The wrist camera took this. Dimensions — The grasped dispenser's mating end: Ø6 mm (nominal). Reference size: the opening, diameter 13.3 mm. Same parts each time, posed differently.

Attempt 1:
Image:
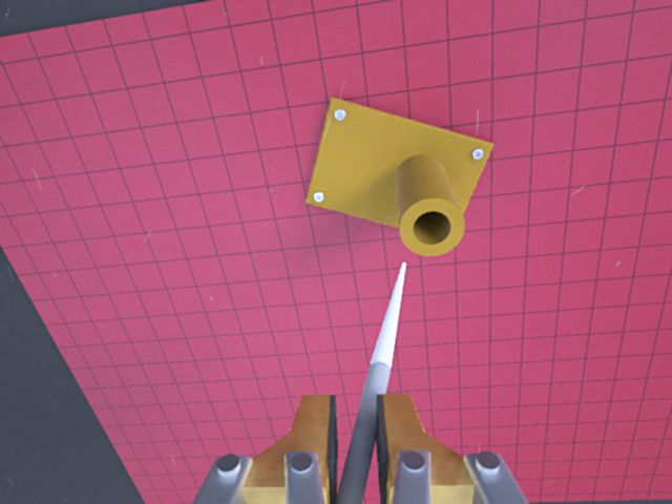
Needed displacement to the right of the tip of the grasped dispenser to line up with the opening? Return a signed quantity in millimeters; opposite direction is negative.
11.8
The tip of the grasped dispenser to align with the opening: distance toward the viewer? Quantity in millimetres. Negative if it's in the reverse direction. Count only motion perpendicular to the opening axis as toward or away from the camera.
9.5
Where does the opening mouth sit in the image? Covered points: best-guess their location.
(431, 228)
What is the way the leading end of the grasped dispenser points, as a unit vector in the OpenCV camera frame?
[0.25, -0.65, 0.71]

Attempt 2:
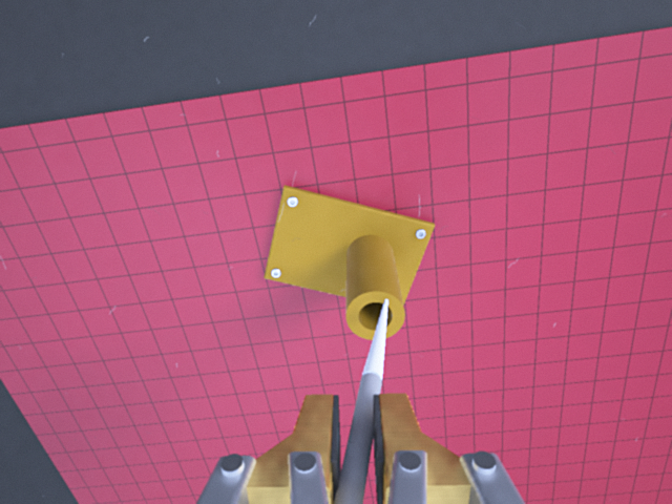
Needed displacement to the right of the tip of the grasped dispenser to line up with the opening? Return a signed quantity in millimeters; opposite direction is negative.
-4.9
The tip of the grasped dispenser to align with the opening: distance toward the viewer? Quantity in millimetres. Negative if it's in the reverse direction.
-7.1
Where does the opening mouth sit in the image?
(375, 316)
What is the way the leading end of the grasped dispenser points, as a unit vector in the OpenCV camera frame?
[0.18, -0.43, 0.88]

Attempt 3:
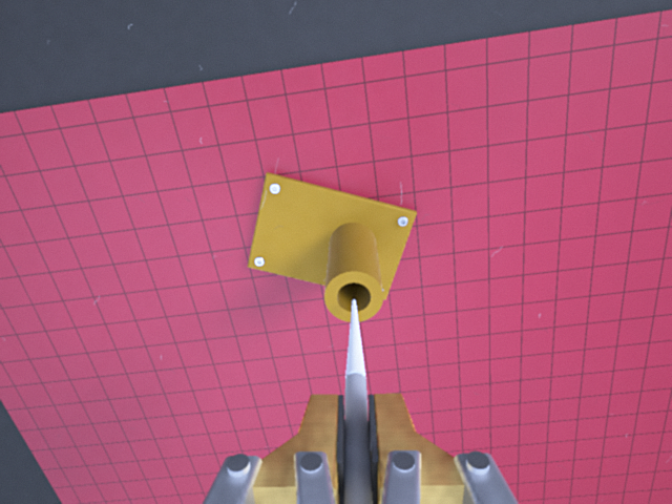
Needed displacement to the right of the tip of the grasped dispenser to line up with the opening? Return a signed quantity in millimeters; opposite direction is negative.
0.0
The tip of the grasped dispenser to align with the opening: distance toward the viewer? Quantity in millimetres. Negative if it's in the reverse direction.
0.0
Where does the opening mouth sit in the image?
(353, 297)
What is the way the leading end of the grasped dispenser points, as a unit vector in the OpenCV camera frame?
[0.01, -0.42, 0.91]

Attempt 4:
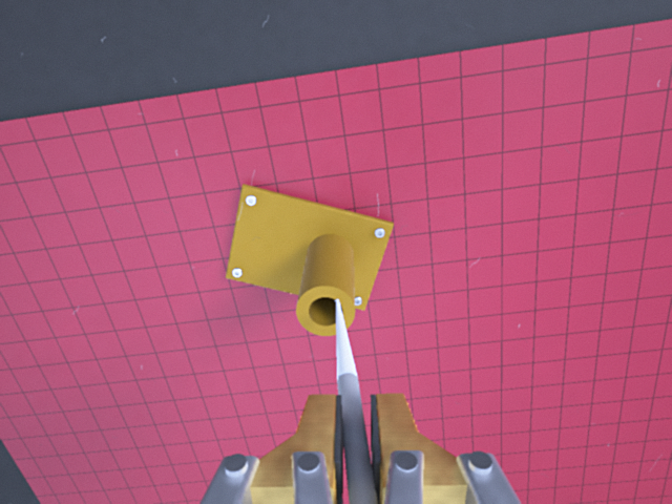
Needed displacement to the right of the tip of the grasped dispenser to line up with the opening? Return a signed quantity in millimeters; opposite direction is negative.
-4.2
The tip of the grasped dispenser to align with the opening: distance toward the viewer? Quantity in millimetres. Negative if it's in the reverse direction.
-5.6
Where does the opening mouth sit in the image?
(325, 311)
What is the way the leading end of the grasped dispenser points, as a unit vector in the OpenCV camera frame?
[-0.08, -0.43, 0.90]

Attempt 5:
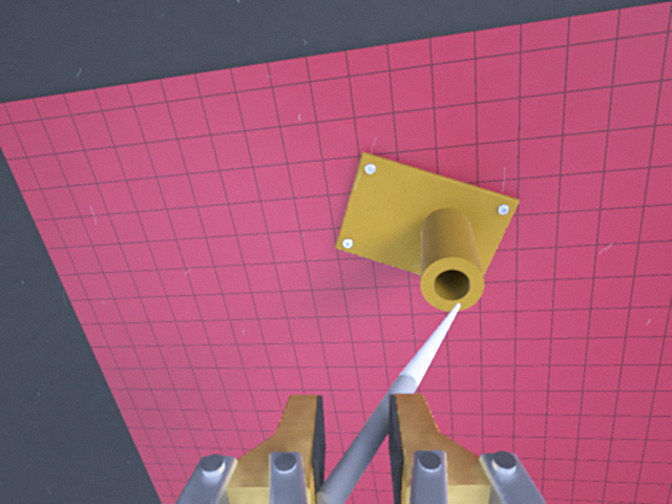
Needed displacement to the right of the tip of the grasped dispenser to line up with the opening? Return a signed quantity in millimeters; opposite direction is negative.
-1.6
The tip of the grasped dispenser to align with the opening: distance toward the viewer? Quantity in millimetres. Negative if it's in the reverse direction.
5.2
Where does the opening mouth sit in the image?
(451, 285)
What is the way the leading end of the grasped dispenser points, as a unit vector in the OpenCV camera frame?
[0.52, -0.41, 0.74]

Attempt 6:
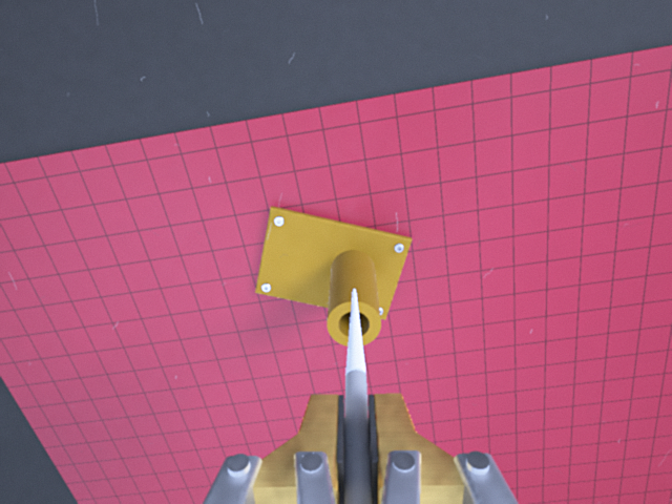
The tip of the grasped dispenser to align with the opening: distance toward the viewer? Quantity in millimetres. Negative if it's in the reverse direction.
-23.4
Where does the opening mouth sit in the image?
(354, 324)
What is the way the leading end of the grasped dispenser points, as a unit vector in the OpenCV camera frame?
[0.01, -0.49, 0.87]

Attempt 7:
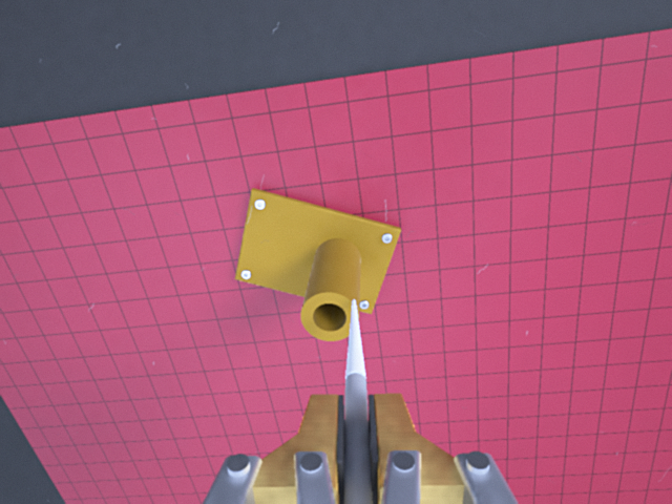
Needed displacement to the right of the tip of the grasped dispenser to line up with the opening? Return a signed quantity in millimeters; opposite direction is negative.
-8.8
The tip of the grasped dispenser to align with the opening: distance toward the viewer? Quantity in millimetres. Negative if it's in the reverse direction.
-9.1
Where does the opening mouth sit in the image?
(329, 317)
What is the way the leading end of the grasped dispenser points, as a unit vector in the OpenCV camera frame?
[0.01, -0.42, 0.91]

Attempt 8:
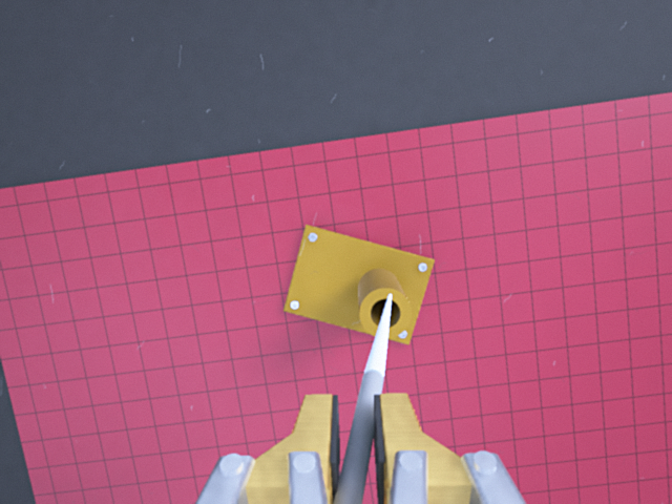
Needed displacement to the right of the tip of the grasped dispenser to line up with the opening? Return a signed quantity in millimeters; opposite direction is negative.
0.4
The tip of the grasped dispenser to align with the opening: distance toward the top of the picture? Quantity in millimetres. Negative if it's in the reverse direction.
-14.5
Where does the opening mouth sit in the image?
(385, 313)
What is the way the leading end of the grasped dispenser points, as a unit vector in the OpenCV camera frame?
[0.20, -0.46, 0.86]
